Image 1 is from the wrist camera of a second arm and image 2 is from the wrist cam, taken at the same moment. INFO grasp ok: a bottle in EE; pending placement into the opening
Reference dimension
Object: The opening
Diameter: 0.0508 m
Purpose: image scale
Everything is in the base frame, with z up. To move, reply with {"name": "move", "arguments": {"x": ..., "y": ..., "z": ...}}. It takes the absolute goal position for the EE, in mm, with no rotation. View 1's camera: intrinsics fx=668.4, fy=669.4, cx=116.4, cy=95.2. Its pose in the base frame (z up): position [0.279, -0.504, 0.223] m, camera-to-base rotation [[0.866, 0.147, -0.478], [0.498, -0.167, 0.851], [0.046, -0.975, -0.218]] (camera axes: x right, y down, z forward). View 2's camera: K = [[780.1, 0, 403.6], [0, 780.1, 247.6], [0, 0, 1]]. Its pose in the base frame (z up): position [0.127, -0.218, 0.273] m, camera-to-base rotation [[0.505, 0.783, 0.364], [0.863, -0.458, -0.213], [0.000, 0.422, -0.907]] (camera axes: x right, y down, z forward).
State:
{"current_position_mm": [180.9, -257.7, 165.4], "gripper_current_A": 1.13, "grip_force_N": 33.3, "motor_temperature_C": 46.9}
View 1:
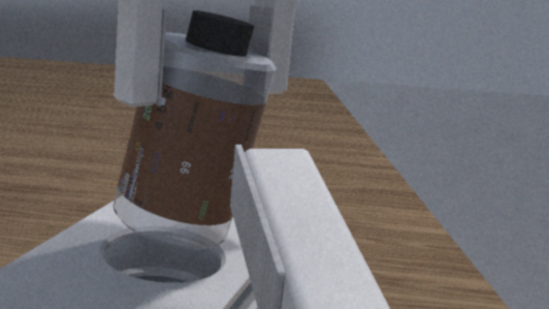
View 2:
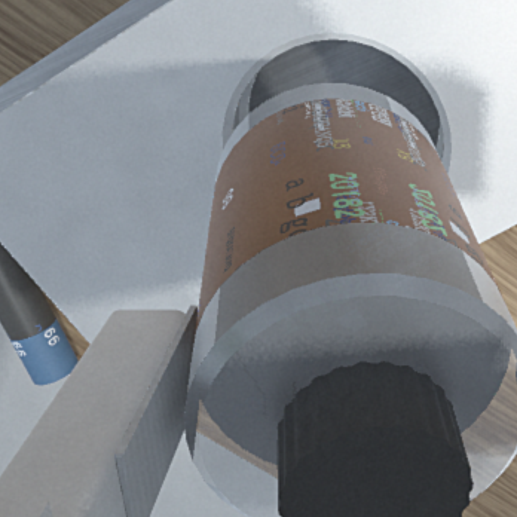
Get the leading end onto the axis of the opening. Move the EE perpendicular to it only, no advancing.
{"name": "move", "arguments": {"x": 177.8, "y": -255.4, "z": 165.4}}
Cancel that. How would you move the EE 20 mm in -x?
{"name": "move", "arguments": {"x": 160.9, "y": -257.7, "z": 165.4}}
